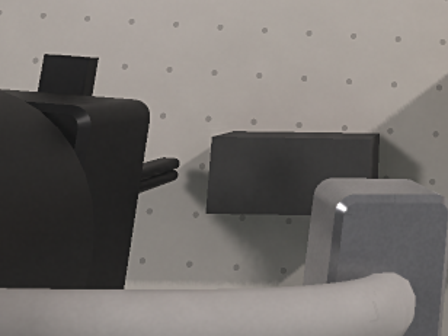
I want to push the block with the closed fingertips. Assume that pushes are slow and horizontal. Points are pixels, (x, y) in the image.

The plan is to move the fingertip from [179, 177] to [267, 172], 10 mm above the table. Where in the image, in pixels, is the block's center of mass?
[297, 171]

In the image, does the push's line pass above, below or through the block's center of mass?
Through it

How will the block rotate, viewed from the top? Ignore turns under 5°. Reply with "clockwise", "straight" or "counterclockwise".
straight
